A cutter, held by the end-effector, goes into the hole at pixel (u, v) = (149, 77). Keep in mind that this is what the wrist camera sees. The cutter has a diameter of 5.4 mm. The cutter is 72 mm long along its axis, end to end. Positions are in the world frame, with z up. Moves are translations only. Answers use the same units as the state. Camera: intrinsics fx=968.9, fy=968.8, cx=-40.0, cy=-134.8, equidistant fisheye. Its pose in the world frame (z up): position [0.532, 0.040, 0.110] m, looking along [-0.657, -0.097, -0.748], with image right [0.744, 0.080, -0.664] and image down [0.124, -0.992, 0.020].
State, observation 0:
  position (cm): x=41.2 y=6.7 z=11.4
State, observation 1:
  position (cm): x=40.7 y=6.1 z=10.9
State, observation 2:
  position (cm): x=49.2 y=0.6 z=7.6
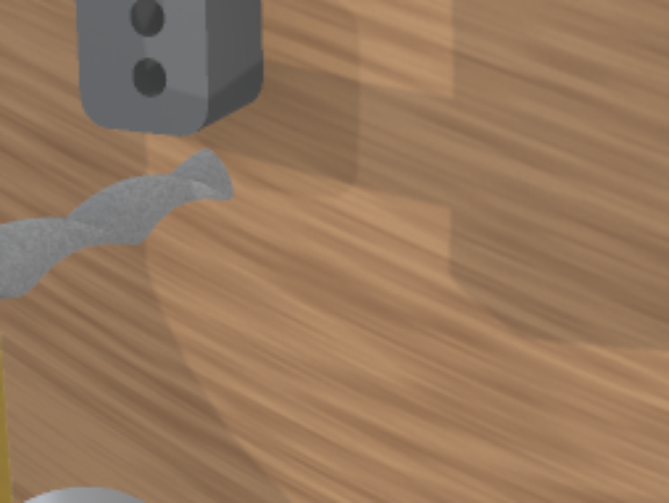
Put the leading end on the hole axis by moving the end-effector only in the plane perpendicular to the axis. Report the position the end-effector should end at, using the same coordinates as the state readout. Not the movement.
x=46.1 y=-0.1 z=7.6
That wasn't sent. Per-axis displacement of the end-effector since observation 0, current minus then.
x=8.0 y=-6.1 z=-3.8
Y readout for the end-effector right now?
0.6 cm
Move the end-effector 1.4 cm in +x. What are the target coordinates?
x=50.6 y=0.6 z=7.6
